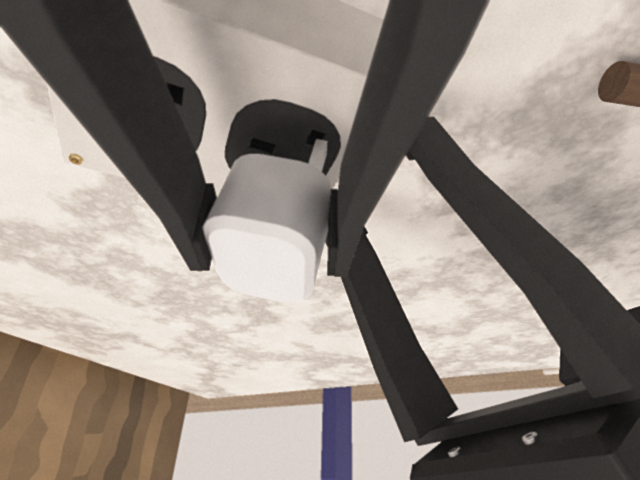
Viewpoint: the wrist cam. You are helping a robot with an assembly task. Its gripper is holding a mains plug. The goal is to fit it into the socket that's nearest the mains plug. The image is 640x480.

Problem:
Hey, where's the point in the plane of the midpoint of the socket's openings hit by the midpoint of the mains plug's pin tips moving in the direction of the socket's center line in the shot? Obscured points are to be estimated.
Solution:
(296, 157)

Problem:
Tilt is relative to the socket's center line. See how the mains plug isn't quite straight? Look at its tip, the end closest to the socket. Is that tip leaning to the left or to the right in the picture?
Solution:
Right

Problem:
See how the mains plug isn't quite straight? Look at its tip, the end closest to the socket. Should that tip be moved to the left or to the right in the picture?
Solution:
Left

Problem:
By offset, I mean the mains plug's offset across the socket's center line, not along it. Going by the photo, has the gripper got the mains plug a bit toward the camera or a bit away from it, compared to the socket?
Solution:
A bit away from the camera, 2 mm.

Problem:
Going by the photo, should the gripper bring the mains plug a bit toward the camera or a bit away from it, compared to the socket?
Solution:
A bit toward the camera, 2 mm.

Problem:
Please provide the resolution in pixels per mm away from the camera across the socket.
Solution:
1.9

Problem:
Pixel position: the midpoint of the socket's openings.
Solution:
(281, 152)

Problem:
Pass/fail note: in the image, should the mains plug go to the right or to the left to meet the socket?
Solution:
To the left

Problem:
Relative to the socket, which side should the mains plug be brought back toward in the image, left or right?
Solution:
Left

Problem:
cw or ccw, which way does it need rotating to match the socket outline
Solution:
cw

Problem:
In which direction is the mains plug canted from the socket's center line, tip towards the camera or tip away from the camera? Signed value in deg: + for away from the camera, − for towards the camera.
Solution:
1

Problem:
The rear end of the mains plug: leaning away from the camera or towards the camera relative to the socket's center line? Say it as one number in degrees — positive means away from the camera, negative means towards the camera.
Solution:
-1
